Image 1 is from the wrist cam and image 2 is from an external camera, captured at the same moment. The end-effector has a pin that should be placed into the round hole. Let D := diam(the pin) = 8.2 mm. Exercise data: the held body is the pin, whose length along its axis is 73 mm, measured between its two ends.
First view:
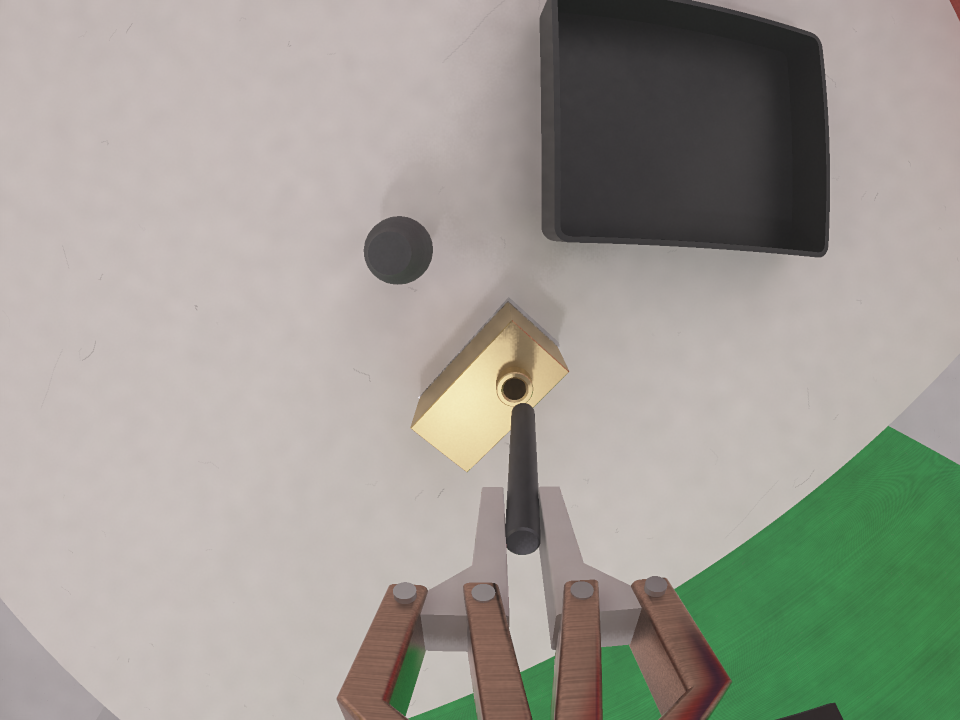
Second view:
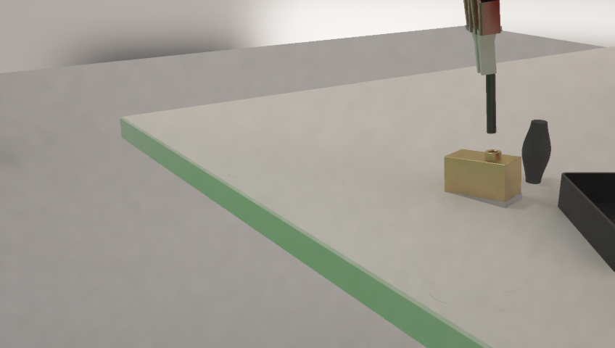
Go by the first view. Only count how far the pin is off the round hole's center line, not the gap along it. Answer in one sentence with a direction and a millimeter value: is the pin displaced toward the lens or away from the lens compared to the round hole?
It is displaced 2.2 mm away from the lens.
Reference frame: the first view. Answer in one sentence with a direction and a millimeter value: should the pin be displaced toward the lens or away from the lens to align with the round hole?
It should be displaced 2.2 mm toward the lens.
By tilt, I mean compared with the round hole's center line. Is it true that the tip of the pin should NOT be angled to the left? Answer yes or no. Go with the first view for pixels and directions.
no
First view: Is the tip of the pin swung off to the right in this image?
Yes.
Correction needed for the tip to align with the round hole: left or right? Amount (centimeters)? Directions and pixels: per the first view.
Left, 0.16 cm
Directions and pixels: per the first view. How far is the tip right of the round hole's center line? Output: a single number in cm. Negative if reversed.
0.16
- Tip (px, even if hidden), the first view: (523, 413)
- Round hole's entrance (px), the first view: (514, 390)
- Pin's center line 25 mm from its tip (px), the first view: (523, 445)
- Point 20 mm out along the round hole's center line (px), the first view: (518, 411)
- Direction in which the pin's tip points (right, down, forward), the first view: [0.07, -0.31, 0.95]
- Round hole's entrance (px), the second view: (493, 151)
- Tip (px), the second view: (491, 133)
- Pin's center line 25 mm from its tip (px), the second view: (491, 104)
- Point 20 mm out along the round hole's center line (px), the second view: (493, 129)
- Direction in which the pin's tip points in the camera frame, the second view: [0.07, 0.98, 0.21]
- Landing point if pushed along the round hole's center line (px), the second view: (491, 151)
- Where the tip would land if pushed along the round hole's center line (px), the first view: (519, 394)
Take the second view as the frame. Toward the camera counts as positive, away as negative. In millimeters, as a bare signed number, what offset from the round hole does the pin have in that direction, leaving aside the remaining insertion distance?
2.4
